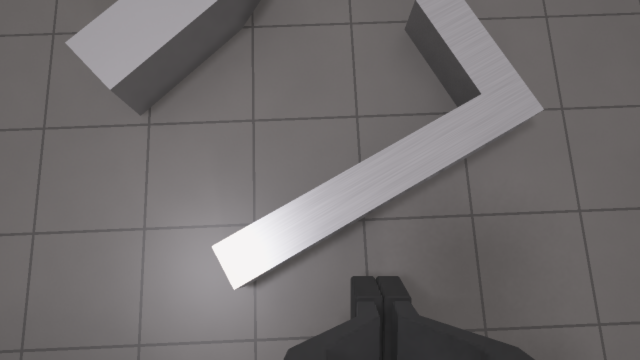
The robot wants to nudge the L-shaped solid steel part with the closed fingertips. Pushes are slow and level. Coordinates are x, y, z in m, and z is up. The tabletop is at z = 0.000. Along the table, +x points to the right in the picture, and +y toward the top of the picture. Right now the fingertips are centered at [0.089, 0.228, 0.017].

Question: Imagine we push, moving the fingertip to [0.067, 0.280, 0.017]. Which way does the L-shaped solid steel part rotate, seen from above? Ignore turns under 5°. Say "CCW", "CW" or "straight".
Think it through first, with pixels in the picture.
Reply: The push goes from [374, 309] to [314, 167].
In the picture, it goes mostly up.
The center of mass is at [400, 145]. Projected to the push's height, it's at [404, 140].
The push's line passes left of the center of mass.
Pushing up, left of the center of mass, turns it clockwise.
Answer: CW

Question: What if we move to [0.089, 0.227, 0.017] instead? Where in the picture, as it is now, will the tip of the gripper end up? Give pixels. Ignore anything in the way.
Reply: [374, 315]
